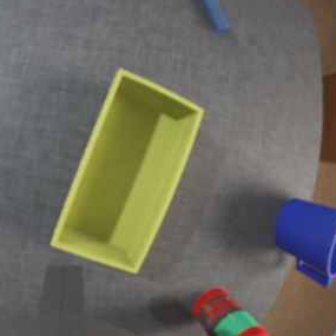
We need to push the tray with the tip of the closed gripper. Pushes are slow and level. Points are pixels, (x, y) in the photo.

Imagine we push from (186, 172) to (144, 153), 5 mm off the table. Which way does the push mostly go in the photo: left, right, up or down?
left

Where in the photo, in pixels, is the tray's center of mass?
(124, 172)

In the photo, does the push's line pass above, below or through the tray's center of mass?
Above it

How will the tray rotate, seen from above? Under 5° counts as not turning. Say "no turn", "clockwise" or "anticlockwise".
anticlockwise
